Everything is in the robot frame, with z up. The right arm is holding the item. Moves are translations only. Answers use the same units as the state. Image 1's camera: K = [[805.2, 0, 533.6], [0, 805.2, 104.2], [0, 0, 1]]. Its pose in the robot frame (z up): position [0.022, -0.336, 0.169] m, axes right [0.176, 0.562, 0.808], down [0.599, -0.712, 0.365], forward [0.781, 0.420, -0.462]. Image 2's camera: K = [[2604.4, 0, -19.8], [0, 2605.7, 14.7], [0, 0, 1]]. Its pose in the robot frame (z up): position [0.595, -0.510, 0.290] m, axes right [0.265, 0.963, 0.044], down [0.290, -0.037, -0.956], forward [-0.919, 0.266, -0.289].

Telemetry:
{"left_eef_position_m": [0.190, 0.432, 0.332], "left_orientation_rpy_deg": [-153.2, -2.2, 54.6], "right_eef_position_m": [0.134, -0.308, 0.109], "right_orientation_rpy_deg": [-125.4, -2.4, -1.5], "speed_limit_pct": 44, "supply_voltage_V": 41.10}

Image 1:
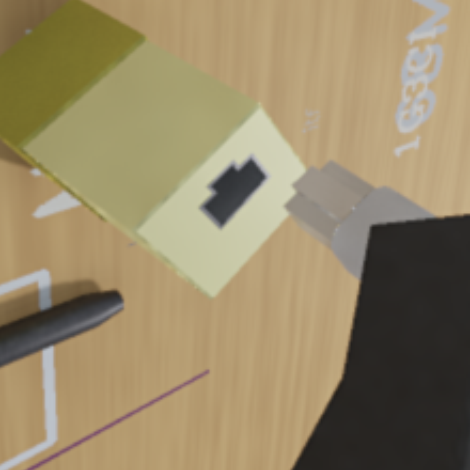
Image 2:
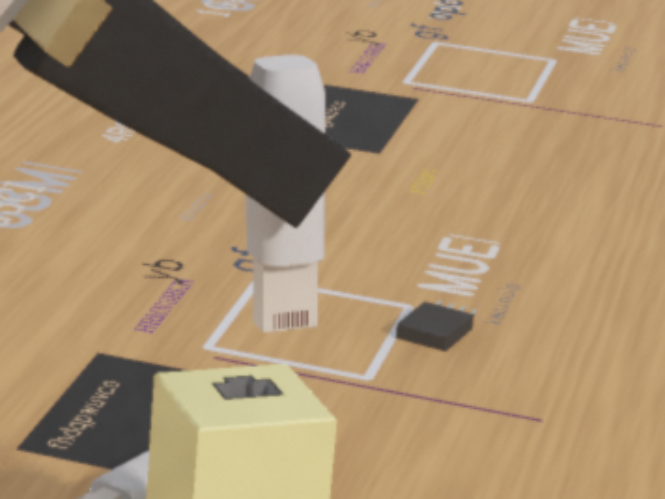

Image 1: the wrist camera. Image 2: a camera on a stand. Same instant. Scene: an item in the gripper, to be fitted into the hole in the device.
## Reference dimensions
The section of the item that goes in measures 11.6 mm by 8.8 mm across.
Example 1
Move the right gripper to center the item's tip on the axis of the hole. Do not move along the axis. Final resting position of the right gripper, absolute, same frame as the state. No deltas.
[0.134, -0.315, 0.109]
